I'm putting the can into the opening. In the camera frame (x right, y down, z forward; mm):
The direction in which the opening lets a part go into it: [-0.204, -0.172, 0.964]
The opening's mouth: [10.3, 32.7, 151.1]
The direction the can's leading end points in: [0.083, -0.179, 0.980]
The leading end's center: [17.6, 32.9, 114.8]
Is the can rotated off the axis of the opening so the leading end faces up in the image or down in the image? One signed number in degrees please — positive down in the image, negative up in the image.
0
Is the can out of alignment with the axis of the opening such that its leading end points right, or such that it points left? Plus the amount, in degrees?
Right, 17°
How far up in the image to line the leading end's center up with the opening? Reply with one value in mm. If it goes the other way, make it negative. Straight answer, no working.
-6.1
